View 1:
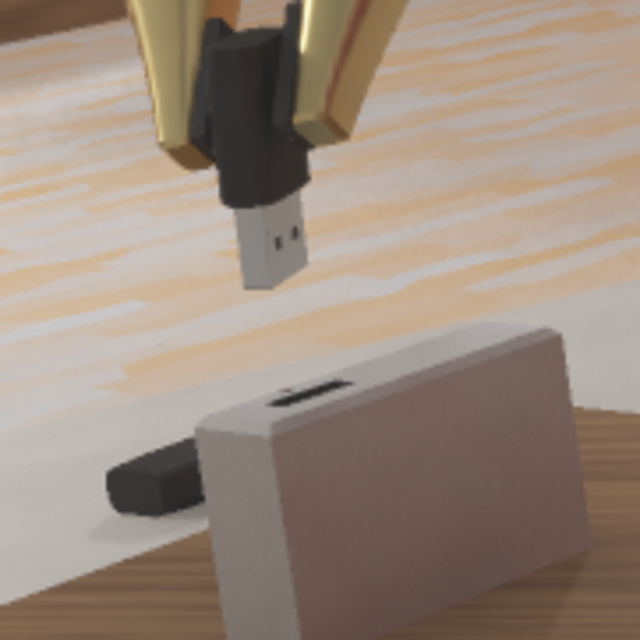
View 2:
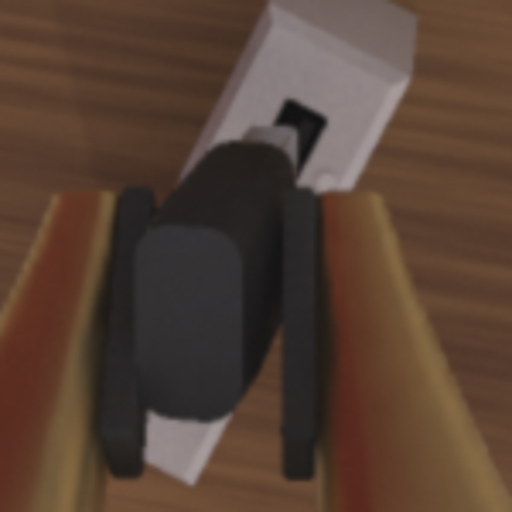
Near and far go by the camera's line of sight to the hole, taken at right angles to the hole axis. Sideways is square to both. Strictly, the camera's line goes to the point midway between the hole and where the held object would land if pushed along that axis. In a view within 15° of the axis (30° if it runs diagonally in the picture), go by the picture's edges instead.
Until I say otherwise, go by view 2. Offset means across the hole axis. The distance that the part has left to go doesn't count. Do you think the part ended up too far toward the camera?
Yes

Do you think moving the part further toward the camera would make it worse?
Yes

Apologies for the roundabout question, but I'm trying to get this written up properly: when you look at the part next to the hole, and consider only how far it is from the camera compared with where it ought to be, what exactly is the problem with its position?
It's too close to the camera

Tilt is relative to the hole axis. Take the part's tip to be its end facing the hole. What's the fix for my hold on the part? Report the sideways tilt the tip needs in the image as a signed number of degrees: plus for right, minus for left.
-4°

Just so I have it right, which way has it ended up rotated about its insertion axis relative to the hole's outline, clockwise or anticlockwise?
Anticlockwise

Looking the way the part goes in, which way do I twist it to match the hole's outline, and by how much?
Clockwise, 26°

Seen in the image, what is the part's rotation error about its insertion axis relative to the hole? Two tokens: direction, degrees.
anticlockwise 26
